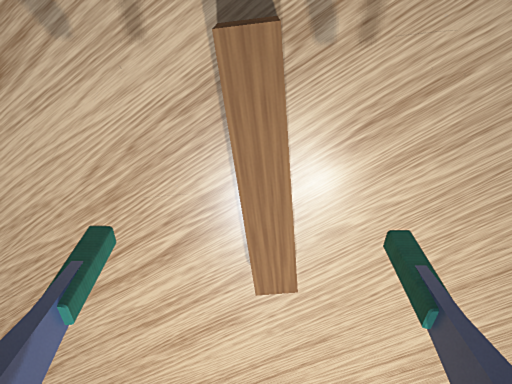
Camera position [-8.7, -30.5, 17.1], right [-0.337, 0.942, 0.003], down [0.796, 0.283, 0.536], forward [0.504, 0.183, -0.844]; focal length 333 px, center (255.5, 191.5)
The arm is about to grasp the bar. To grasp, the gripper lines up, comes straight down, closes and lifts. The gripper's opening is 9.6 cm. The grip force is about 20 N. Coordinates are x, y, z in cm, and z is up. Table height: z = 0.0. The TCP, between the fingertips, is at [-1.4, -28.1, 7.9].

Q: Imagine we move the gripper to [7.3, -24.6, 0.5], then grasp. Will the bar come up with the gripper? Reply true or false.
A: true

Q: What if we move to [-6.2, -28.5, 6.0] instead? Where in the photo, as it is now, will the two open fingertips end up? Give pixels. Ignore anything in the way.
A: [143, 85] and [432, 90]
